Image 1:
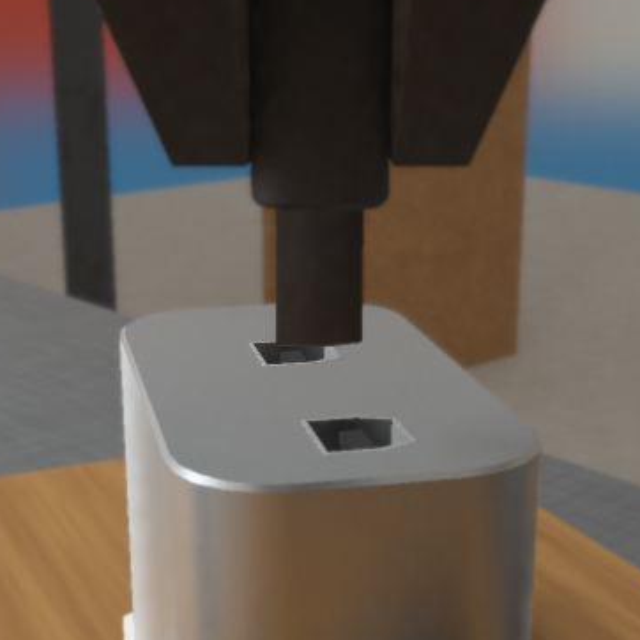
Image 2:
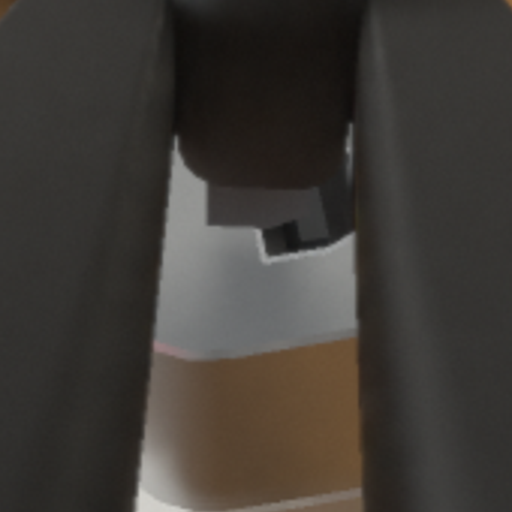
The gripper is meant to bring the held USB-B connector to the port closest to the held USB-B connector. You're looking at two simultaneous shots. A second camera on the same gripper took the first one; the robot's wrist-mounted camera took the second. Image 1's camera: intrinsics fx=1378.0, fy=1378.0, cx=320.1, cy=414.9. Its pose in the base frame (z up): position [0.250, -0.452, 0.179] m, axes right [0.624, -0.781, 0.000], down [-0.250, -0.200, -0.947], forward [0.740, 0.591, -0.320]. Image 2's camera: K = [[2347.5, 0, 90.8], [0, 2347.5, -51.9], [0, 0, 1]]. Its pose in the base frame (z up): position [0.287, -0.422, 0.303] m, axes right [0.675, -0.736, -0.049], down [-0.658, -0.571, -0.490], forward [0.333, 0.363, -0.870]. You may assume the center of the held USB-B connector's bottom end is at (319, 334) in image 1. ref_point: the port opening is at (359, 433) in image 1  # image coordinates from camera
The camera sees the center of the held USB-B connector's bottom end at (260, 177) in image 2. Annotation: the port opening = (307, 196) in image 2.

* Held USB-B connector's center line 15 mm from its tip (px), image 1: (320, 161)
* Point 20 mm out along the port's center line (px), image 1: (361, 216)
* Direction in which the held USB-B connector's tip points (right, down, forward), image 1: [0.00, 0.94, 0.34]
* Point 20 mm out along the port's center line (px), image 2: (316, 81)
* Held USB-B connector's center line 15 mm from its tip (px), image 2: (263, 90)
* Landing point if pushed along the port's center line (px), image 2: (258, 232)
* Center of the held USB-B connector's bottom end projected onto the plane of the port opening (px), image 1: (319, 445)
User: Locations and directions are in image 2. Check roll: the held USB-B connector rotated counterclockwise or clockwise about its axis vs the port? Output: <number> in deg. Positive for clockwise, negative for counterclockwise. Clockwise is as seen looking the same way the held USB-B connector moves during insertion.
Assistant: +13
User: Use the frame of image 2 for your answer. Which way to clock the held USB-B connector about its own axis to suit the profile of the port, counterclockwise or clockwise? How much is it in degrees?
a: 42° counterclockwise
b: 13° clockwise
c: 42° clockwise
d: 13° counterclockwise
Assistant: d
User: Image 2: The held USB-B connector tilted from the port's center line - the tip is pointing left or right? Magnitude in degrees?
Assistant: 0°
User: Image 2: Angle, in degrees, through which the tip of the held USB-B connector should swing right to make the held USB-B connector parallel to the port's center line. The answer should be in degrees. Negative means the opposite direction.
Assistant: 0
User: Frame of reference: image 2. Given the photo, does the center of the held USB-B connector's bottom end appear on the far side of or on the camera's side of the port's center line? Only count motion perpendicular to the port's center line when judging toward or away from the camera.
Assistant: Camera's side
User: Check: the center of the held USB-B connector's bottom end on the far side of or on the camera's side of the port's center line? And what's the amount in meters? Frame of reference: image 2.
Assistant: 0.0032 m to the camera's side
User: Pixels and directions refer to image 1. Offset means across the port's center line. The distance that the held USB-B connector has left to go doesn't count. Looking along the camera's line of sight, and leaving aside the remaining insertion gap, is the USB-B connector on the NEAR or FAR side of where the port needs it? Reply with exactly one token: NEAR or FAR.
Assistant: NEAR
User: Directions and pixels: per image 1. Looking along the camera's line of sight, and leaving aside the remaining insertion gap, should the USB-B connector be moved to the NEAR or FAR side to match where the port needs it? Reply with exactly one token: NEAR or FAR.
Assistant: FAR
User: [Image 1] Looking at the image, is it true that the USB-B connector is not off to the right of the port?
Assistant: Yes
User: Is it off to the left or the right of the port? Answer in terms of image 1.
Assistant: left
